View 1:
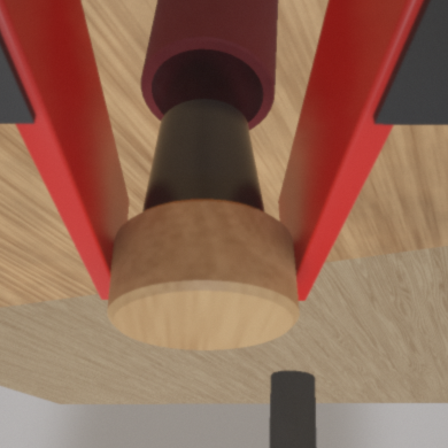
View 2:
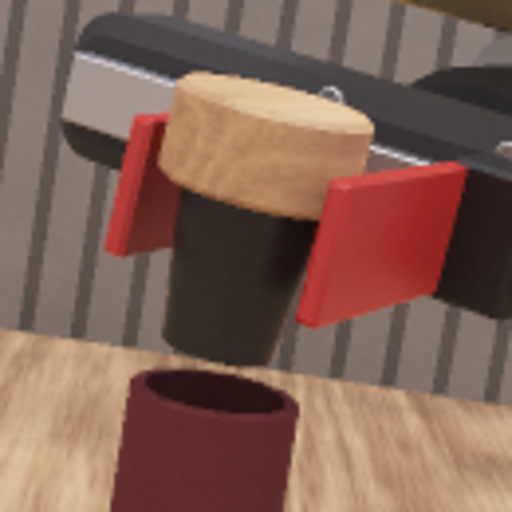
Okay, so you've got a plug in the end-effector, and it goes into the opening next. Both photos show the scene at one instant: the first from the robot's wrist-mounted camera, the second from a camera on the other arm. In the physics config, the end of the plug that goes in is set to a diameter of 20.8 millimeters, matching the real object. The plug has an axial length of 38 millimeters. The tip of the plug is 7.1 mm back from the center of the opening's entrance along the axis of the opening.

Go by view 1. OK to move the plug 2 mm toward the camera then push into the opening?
Not yet. Tilt the plug's rear end 5.1 degrees left, pivoting on its tip. Then make that move, and guide it straight in.
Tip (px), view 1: [204, 131]
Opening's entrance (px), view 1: [207, 95]
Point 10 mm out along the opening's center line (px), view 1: [202, 136]
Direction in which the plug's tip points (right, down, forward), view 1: [0.01, -0.89, 0.46]
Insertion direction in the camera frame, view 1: [0.10, -0.88, 0.46]
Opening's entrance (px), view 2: [215, 391]
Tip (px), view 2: [216, 347]
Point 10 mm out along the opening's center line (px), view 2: [225, 326]
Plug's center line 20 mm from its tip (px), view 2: [248, 217]
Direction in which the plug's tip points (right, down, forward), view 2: [-0.23, 0.96, 0.18]
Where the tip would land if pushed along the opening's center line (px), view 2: [209, 394]
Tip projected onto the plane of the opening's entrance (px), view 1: [207, 103]
